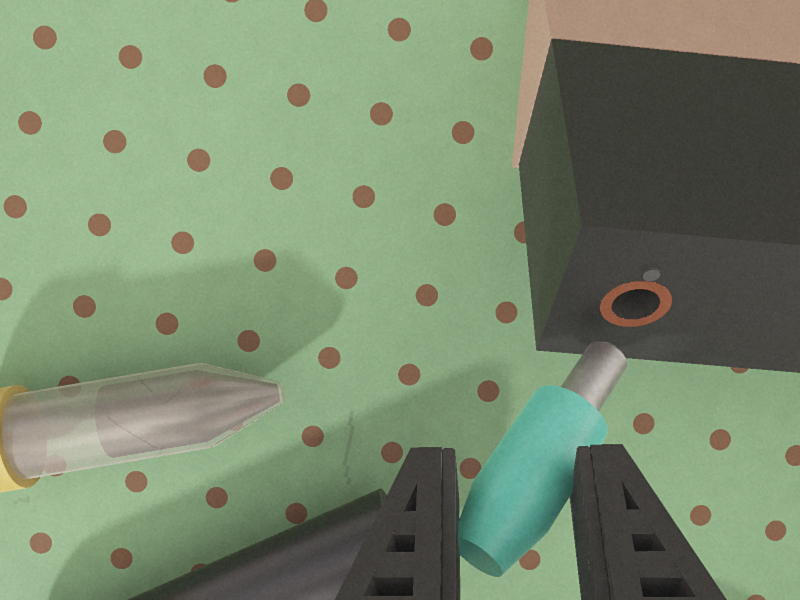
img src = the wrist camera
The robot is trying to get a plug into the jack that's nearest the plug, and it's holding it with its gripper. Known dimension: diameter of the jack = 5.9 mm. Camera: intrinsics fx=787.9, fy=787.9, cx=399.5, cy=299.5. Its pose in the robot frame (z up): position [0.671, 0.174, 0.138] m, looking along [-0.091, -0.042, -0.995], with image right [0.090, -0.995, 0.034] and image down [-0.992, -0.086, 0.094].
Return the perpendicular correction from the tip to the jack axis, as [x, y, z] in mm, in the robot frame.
[4.6, -1.8, 4.4]

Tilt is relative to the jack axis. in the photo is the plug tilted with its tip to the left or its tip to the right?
right

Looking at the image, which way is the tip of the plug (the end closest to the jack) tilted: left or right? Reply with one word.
right

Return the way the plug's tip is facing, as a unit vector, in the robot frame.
[0.65, -0.54, -0.53]

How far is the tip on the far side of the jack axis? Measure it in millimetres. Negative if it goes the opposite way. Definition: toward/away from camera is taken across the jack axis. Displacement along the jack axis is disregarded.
5.2

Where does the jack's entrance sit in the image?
x=635, y=304

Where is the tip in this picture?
x=609, y=352

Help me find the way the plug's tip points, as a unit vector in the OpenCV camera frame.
[0.58, -0.65, 0.49]

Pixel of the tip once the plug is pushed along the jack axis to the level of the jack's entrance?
x=606, y=334
